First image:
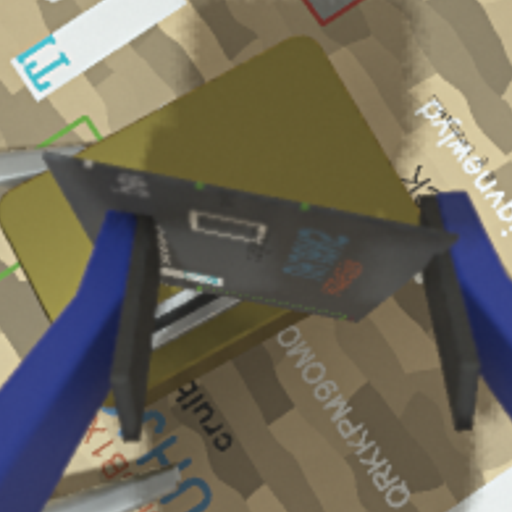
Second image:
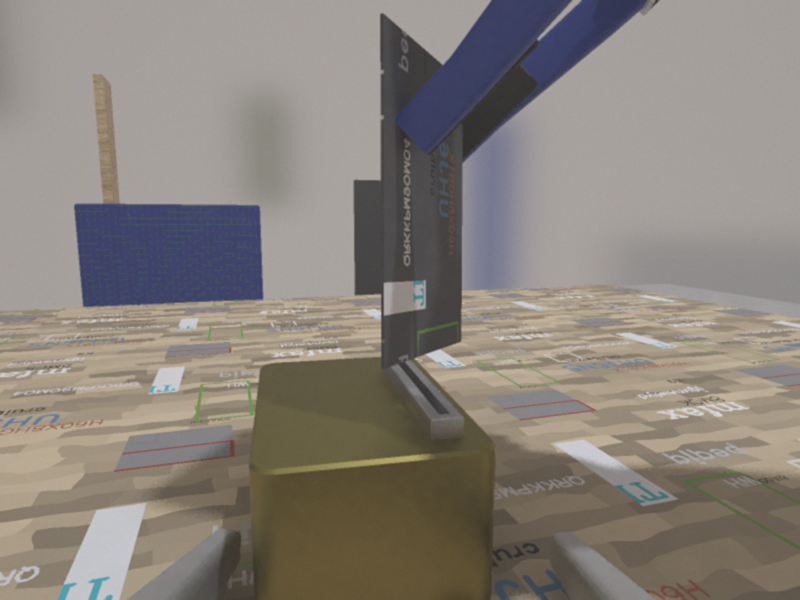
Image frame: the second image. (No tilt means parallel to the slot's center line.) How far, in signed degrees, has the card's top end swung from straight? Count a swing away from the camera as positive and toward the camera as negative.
+5°
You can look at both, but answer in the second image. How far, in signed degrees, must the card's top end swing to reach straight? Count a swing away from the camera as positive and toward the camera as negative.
-5°
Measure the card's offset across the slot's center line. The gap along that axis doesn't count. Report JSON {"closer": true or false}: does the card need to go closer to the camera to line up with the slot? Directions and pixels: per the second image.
{"closer": true}
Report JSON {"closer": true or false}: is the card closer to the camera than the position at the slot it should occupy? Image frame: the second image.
{"closer": false}
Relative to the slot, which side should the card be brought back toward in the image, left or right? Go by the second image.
Left
